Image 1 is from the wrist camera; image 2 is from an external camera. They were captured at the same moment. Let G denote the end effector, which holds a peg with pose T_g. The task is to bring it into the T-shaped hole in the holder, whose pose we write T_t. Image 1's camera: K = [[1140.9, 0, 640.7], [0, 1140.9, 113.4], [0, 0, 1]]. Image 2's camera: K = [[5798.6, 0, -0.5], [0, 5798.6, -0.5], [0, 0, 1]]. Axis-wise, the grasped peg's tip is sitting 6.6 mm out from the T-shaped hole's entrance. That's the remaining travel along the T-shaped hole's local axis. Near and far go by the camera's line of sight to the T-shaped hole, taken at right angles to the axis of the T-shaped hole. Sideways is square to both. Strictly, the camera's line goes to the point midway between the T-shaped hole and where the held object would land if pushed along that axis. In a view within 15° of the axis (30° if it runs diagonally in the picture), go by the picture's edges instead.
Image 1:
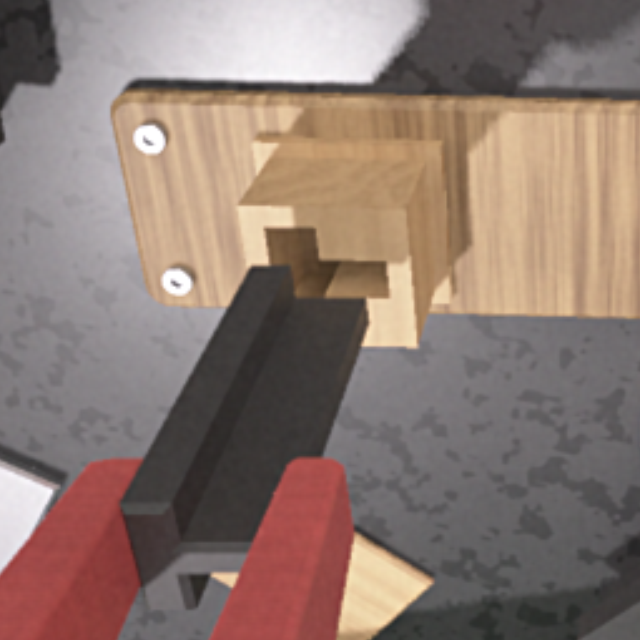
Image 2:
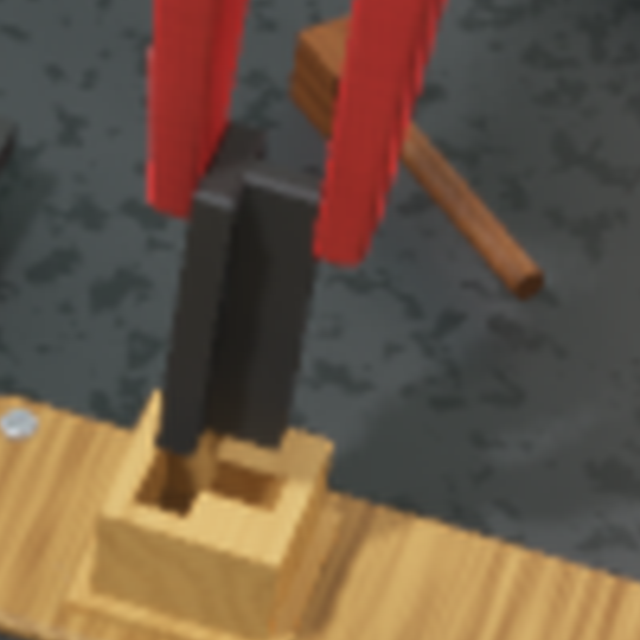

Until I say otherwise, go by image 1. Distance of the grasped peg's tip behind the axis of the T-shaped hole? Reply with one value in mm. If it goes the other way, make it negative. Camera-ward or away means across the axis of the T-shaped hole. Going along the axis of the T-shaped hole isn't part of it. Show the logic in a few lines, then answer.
Image 1: leading end at (315, 306), T-shaped hole at (329, 278)
Image 2: leading end at (225, 429), T-shaped hole at (216, 476)
Let g be the gap along the axis, d the offset away from image 1's camera, and s the offset to the right in image 1
s ≈ -0.1 mm
In image 1 it looks 3.5 mm out along the axis: 0.61 g + 0.8 d = 3.5
In image 2 it looks 5.1 mm out along the axis: 0.7 g - 0.56 d - 0.44 s = 5.1
Solving: g = 6.7 mm, d = -0.7 mm
Final answer: -0.7
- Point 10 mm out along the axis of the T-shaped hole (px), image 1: (306, 328)
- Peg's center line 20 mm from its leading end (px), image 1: (263, 425)
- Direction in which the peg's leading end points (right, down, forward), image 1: [0.00, -0.44, 0.90]
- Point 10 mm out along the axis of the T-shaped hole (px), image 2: (226, 409)
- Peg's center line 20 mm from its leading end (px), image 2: (248, 293)
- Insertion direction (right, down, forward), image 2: [-0.07, 0.75, 0.66]
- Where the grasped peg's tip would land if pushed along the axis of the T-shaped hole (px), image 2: (219, 473)
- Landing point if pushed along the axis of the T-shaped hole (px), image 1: (330, 274)

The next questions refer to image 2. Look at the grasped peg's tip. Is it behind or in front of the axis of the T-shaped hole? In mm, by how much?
Behind, 0.6 mm
